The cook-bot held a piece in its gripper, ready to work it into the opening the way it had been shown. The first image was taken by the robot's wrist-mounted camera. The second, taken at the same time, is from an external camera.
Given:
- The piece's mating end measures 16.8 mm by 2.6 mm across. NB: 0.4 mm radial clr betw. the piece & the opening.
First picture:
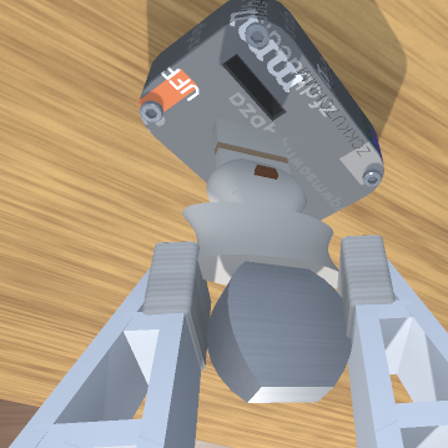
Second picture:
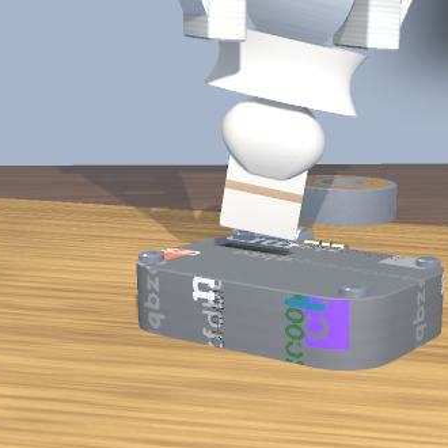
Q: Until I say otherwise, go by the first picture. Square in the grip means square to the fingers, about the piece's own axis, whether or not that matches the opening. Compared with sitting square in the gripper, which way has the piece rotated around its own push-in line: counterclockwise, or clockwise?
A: It has rotated clockwise, by 25 degrees.
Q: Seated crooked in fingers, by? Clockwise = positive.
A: +25°
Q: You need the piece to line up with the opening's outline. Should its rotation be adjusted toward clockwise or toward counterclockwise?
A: It should be adjusted toward clockwise.
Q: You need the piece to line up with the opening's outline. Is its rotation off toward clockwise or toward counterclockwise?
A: It's off toward counterclockwise.
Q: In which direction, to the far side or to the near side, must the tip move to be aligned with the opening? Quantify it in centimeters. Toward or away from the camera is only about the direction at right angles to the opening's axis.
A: 0.79 cm to the near side
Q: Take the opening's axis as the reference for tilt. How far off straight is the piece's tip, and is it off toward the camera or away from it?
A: 6°, toward the camera
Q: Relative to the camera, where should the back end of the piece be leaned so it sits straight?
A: Toward the camera
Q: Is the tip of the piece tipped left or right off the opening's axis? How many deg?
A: 8° left
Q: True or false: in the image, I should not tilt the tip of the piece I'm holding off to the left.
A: True
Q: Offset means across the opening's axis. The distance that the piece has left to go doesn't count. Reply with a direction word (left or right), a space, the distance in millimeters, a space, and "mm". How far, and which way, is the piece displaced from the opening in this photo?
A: left 1.3 mm
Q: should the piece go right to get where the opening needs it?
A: yes
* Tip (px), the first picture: [247, 129]
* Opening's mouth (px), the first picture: [255, 89]
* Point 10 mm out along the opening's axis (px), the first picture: [254, 111]
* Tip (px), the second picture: [257, 231]
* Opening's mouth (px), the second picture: [256, 249]
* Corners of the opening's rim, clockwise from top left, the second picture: [221, 245], [230, 243], [292, 252], [283, 255]
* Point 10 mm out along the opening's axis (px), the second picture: [256, 206]
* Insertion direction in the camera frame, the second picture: [-0.05, 0.96, 0.28]
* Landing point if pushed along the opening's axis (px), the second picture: [257, 256]
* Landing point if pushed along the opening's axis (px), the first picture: [248, 117]
